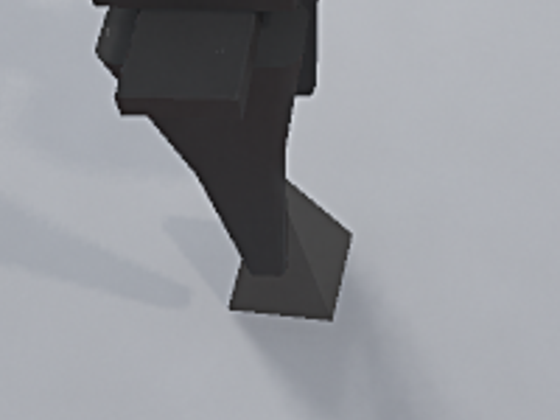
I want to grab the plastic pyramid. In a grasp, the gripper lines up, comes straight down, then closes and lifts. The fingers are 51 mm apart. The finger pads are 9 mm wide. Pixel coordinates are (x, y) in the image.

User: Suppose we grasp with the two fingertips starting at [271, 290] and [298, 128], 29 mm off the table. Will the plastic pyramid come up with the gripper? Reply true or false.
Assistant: true
